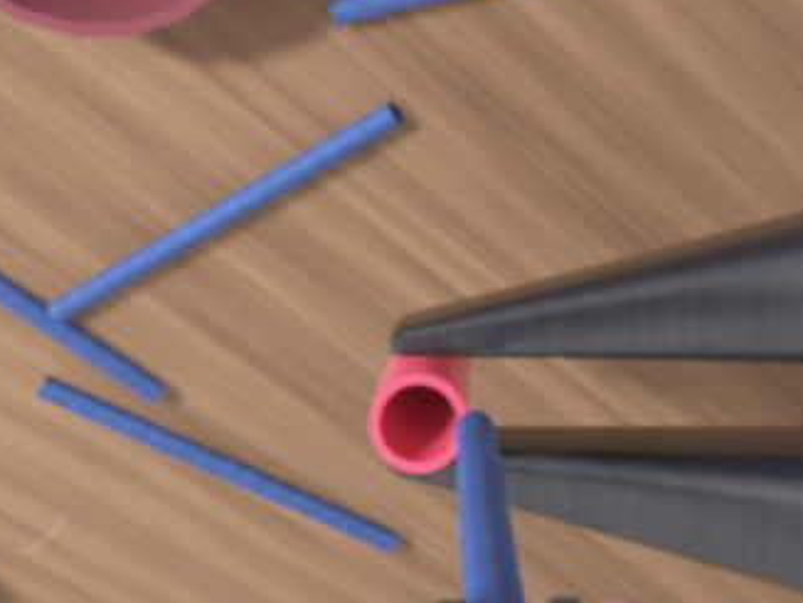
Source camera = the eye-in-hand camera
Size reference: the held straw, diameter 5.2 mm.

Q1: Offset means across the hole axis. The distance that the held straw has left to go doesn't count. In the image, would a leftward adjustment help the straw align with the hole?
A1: Yes

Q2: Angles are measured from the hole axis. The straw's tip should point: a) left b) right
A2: b

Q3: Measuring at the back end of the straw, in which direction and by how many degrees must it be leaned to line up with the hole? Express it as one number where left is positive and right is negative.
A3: +2.1°
